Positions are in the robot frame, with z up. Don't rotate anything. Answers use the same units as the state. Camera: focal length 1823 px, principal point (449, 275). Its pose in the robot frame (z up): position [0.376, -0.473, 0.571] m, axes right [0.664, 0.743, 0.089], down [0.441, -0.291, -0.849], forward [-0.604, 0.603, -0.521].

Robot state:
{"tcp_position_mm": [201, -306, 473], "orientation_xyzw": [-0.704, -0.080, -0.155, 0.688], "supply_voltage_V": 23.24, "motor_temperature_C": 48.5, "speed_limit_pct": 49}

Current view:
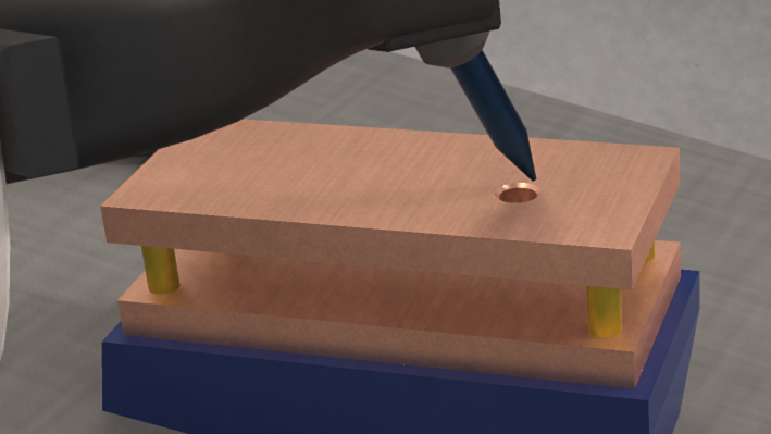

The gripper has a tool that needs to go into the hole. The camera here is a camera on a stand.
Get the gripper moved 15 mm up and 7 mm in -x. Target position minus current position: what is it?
[-7, 0, 15]
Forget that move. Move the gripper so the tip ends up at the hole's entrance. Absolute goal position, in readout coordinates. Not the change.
[201, -309, 472]
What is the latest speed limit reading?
49%
